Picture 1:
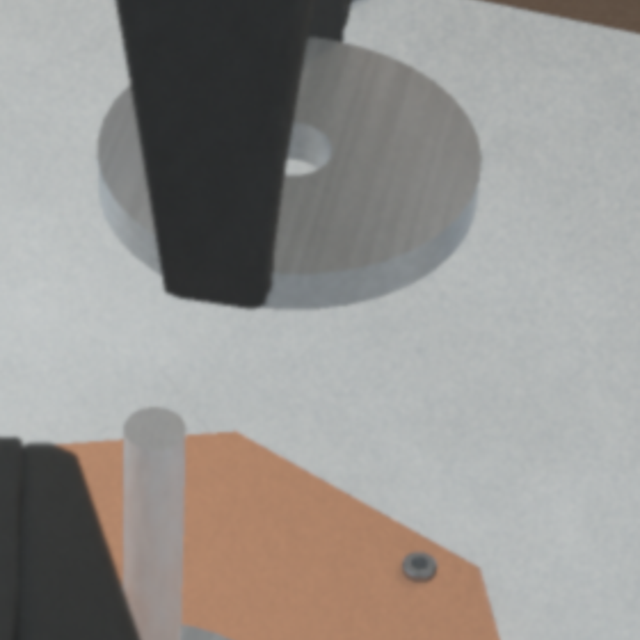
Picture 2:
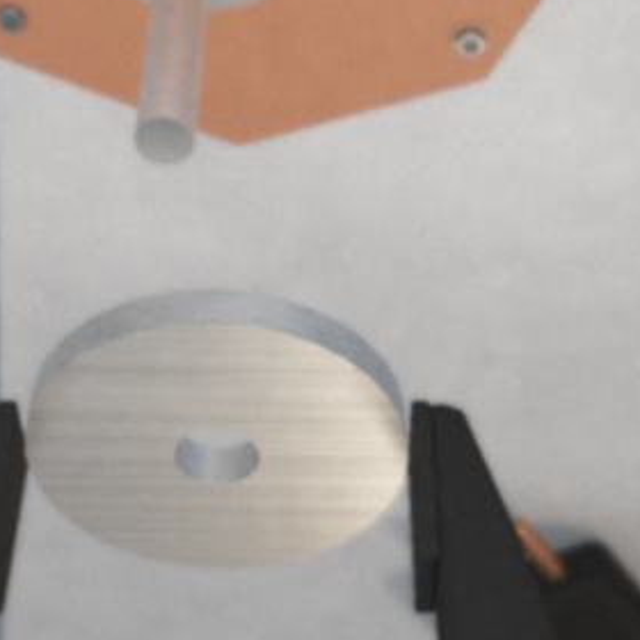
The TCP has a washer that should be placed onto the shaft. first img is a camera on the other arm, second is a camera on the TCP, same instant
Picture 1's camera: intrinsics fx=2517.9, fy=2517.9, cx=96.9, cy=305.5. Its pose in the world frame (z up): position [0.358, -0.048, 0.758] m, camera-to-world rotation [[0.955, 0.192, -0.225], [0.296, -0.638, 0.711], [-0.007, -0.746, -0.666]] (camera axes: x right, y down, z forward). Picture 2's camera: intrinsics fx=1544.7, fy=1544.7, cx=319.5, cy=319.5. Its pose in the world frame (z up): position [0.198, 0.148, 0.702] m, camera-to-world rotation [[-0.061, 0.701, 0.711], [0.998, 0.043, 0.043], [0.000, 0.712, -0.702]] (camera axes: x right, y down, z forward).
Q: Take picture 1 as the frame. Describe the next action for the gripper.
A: Move the washer 12.8 mm left and 4.6 mm closer to the camera. Then guide it straight on.
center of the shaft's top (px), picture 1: [154, 428]
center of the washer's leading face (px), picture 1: [286, 185]
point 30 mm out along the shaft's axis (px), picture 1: [157, 212]
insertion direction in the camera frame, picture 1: [0.01, 0.75, 0.67]
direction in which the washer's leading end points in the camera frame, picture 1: [0.01, 0.75, 0.67]
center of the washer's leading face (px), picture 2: [219, 420]
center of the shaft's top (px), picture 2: [164, 141]
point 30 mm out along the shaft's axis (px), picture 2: [142, 339]
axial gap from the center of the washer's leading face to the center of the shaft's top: 30.2 mm
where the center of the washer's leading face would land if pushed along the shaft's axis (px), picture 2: [231, 221]
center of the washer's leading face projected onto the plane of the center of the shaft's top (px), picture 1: [274, 402]
